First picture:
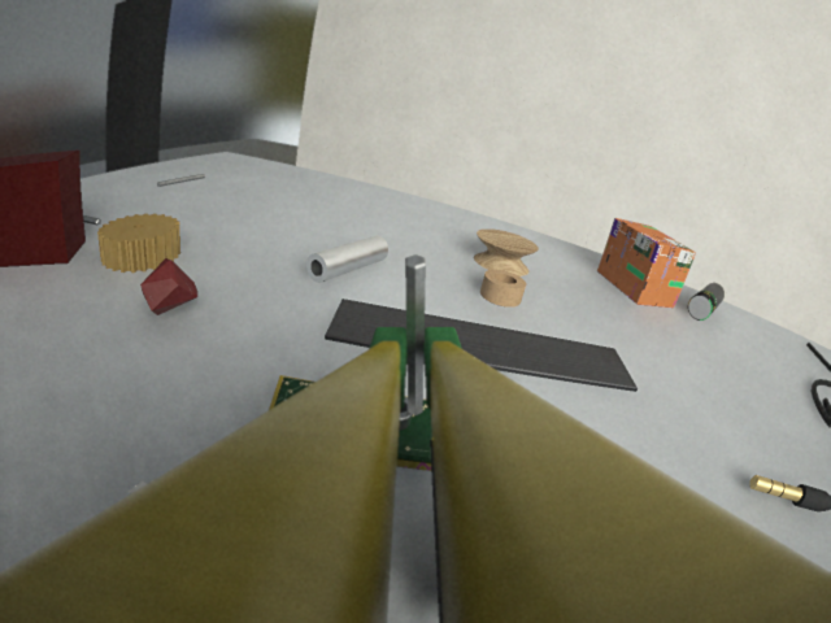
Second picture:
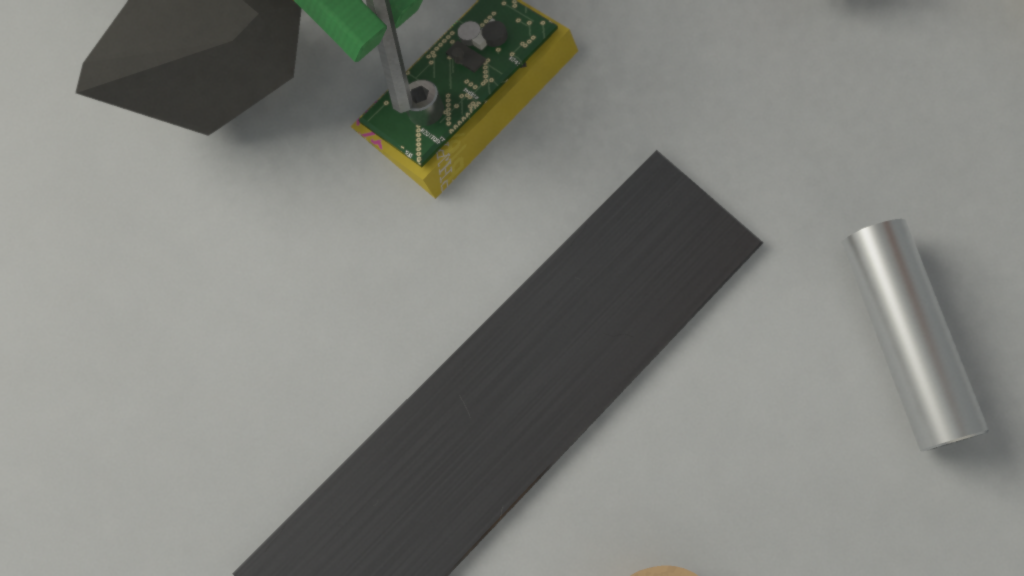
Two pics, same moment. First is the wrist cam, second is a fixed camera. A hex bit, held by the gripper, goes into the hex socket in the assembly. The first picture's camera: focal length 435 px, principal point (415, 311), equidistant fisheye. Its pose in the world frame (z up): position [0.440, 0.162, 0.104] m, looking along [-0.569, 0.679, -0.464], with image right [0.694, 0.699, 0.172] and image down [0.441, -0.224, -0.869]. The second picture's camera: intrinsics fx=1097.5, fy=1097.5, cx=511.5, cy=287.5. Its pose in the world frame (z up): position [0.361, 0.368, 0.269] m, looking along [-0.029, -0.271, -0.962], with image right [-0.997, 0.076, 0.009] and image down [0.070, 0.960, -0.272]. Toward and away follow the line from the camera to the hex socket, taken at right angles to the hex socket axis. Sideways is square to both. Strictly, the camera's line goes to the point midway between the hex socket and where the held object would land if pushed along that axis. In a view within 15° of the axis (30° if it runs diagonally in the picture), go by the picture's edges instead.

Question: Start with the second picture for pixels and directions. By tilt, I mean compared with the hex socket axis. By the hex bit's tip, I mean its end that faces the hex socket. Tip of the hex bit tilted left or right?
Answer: Left

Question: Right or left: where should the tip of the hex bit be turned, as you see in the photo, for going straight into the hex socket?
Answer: right

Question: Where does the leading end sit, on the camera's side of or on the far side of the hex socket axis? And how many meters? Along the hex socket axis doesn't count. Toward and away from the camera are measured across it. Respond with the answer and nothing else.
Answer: Camera's side, 0.0017 m

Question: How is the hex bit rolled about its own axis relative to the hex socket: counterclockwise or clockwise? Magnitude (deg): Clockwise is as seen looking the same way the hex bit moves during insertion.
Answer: Counterclockwise, 4°

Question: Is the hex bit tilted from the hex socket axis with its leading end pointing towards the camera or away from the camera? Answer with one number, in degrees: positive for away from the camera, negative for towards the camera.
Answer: -4
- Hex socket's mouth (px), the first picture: (399, 406)
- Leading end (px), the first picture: (415, 409)
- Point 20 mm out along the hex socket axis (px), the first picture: (408, 367)
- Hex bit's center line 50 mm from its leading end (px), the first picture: (415, 287)
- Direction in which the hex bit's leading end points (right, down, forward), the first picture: [0.00, 0.73, 0.68]
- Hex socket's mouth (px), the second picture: (418, 94)
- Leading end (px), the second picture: (403, 106)
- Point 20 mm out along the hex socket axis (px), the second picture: (396, 44)
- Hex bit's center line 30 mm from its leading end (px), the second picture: (381, 16)
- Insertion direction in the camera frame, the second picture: [0.19, 0.43, 0.88]
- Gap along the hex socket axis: 0.0005 m
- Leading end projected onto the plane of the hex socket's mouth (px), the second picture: (403, 107)
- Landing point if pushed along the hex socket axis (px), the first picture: (415, 410)
